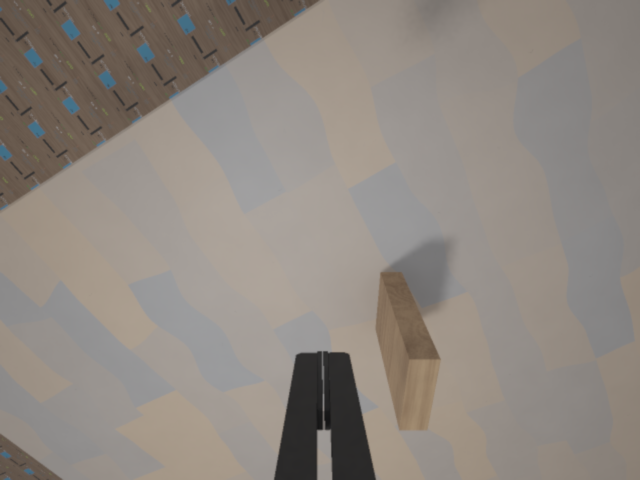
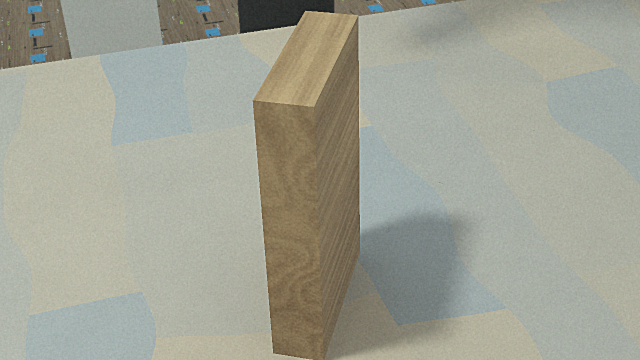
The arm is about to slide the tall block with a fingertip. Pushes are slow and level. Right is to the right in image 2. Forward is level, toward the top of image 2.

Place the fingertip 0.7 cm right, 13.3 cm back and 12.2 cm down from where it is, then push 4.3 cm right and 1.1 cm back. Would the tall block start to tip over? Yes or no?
Yes
